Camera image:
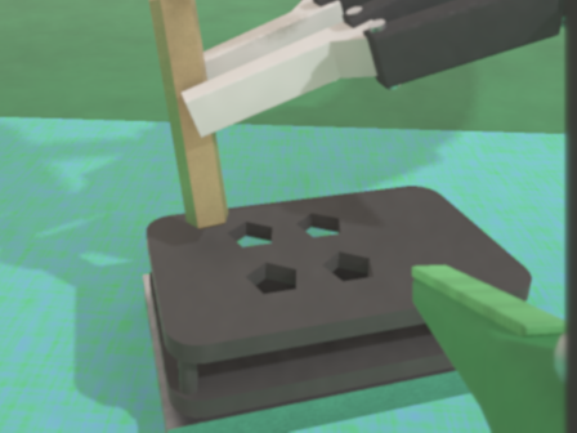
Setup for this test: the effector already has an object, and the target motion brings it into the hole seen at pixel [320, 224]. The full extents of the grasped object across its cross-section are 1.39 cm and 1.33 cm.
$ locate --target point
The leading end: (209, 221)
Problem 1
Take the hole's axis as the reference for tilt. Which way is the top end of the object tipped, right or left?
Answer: It's tipped left.
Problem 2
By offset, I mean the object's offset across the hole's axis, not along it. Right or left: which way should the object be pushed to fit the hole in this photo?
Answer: It should be pushed to the right.
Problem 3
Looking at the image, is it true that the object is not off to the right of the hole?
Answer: Yes
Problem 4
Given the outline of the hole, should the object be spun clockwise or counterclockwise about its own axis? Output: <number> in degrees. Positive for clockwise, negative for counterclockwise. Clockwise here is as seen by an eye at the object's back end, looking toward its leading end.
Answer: 0
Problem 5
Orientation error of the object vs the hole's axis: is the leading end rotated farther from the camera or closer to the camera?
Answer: Closer
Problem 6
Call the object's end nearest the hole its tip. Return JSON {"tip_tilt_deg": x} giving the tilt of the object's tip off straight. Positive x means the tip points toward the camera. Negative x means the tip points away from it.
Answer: {"tip_tilt_deg": 10}
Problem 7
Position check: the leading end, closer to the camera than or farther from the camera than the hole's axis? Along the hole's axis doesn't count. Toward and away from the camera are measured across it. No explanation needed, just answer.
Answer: Closer
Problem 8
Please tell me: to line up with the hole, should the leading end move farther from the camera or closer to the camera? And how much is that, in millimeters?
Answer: Farther, 13.6 mm
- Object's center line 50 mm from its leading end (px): (184, 68)
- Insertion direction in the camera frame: [0.00, 0.93, 0.37]
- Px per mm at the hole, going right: 2.9
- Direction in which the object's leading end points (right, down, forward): [0.14, 0.97, 0.19]
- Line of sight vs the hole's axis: 59°
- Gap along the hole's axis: 8.3 mm
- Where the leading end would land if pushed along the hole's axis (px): (209, 244)
